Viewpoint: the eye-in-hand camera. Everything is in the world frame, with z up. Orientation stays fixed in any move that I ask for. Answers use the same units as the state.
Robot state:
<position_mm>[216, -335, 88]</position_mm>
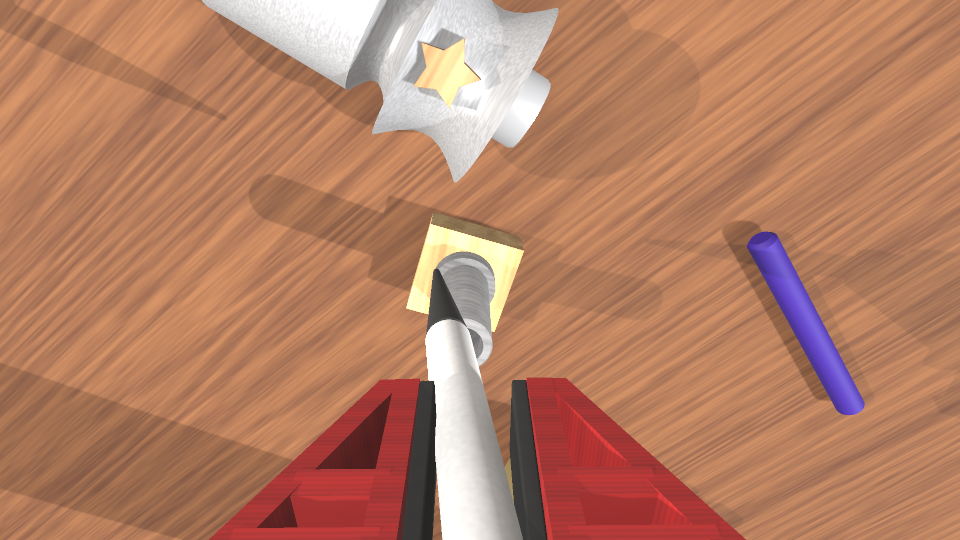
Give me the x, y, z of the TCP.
[216, -335, 88]
